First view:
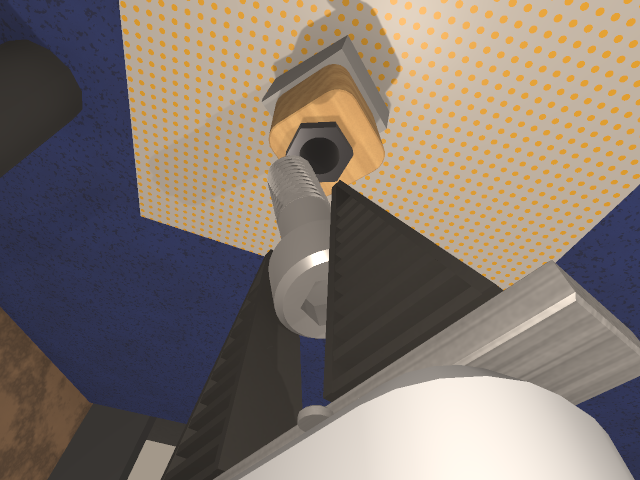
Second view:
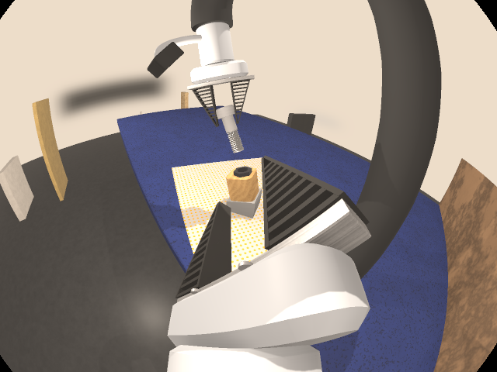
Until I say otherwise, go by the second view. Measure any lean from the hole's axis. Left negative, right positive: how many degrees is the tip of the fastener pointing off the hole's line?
9°
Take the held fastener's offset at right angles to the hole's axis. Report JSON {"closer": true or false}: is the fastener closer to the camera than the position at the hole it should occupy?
{"closer": true}
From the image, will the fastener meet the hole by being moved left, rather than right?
No
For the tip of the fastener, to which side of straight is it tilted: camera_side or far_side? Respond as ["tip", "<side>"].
["tip", "camera_side"]
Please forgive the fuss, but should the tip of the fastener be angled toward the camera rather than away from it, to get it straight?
No
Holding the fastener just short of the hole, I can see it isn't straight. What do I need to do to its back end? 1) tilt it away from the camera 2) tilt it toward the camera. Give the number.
2
